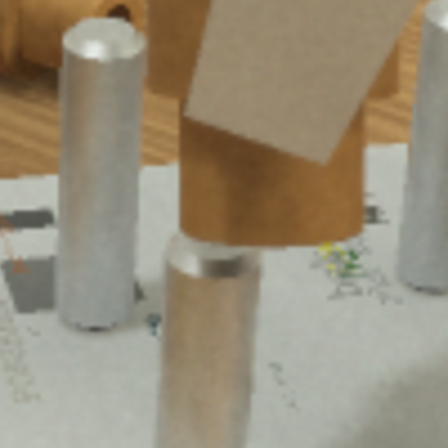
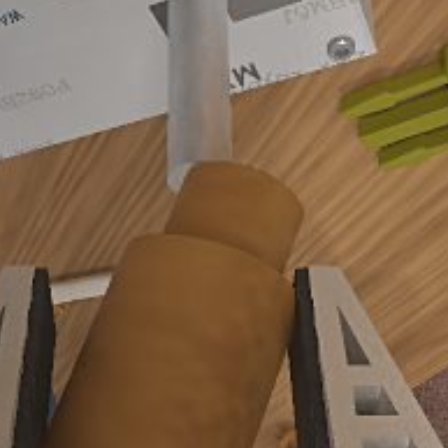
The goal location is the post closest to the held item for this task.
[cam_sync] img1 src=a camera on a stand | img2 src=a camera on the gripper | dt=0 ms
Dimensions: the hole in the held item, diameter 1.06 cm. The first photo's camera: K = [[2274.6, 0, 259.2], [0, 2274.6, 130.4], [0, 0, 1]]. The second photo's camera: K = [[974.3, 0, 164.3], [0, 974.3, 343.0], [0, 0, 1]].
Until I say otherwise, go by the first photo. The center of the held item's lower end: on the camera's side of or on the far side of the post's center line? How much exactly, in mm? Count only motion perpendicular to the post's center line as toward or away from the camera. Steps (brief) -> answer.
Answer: The first photo: leading end at (270, 230), post at (214, 241)
The second photo: leading end at (244, 197), post at (200, 188)
Let g be the gap along the axis, d the offset away from the first photo's camera, and s the offset to the right in the first photo
s ≈ 5.6 mm
In the first photo it looks 1.4 mm out along the axis: 0.85 g + 0.52 d - 0.01 s = 1.4
In the second photo it looks 6.4 mm across the axis (right is positive): -1.0 d - 0.06 s = 6.4
Solving: g = 5.8 mm, d = -6.7 mm
Final answer: Camera's side, 6.7 mm
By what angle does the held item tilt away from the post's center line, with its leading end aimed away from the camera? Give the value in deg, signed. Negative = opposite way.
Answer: -21
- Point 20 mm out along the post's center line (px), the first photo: (225, 67)
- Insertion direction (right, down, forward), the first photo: [-0.07, 0.87, 0.48]
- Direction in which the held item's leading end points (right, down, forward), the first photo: [0.00, 0.99, 0.14]
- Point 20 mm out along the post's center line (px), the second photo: (201, 303)
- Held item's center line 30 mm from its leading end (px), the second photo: (172, 381)
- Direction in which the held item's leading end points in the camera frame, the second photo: [0.35, -0.88, 0.31]
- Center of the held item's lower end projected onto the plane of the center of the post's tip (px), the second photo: (243, 164)
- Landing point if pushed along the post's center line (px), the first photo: (266, 280)
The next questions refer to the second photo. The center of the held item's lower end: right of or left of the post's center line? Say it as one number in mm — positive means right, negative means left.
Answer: 6.6
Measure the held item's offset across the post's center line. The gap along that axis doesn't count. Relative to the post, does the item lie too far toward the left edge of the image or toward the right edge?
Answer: It lies too far toward the right edge.
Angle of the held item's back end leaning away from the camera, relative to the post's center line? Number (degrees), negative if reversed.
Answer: 5
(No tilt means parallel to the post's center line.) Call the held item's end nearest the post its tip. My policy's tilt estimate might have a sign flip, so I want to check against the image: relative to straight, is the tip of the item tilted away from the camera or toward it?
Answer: The tip is tilted toward the camera.
